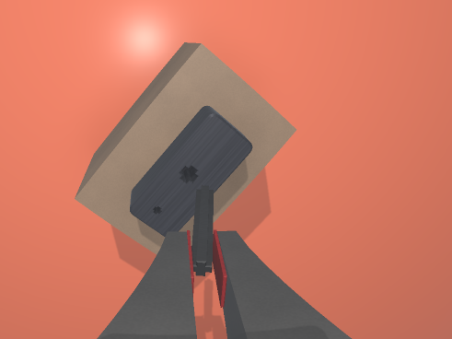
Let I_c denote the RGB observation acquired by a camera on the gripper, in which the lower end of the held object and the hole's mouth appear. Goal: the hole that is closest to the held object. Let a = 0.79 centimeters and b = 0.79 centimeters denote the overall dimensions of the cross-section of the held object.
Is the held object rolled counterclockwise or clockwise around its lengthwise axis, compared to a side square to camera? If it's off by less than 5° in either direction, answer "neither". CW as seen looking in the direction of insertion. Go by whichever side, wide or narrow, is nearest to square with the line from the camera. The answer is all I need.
neither

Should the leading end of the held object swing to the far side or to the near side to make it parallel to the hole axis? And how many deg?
far side, 7°

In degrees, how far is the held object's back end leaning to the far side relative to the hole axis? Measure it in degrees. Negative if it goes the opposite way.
7

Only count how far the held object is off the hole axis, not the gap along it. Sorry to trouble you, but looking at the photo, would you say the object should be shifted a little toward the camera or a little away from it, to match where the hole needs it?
toward

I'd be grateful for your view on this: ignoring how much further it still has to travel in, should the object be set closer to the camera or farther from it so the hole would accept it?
closer

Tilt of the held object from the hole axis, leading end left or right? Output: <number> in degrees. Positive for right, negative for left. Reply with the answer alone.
13

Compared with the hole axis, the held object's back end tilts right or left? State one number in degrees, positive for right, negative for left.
-13

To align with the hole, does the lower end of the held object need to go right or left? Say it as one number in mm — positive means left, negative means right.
4.5

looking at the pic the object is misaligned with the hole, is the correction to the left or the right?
to the left
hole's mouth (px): [189, 174]
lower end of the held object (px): [204, 192]
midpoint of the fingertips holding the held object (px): [201, 244]
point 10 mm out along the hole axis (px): [191, 182]
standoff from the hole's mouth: 21.7 mm
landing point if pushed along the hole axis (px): [198, 175]
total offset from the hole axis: 4.9 mm
